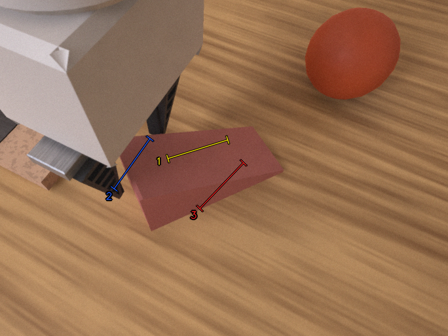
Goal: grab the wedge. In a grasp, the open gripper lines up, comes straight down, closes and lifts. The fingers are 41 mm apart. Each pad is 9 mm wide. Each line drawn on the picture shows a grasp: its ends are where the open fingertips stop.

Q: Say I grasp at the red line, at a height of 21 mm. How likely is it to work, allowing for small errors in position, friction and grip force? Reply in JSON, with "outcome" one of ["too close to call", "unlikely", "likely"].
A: {"outcome": "unlikely"}
